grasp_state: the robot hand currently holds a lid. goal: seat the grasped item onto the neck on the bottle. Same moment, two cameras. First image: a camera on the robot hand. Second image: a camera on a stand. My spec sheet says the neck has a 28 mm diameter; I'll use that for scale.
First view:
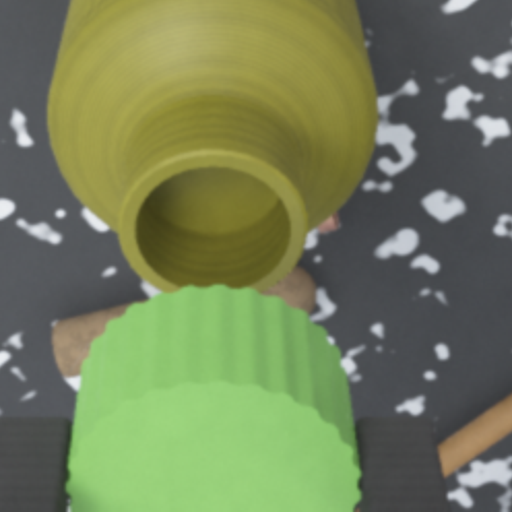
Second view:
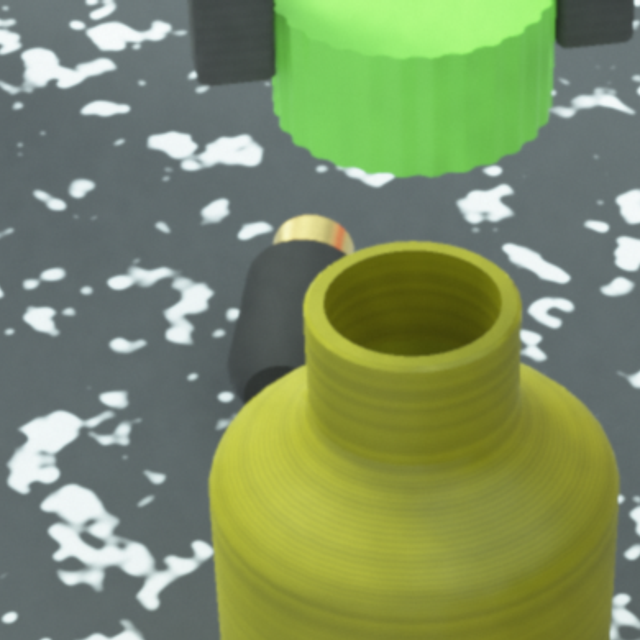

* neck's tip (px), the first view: (212, 231)
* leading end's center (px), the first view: (213, 390)
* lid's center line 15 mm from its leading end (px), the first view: (213, 487)
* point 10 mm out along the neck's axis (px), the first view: (212, 275)
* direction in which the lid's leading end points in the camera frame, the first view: [0.00, -0.45, 0.89]
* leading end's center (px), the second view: (412, 100)
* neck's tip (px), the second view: (412, 302)
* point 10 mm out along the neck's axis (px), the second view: (412, 237)
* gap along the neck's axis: 30.7 mm
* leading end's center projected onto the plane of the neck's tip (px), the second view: (414, 306)
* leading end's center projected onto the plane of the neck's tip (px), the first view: (213, 237)

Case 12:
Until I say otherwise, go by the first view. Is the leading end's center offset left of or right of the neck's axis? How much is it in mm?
right, 0.1 mm

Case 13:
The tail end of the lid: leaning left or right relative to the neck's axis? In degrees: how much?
0.0 degrees

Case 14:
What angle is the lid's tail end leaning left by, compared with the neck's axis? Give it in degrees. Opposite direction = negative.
0.0
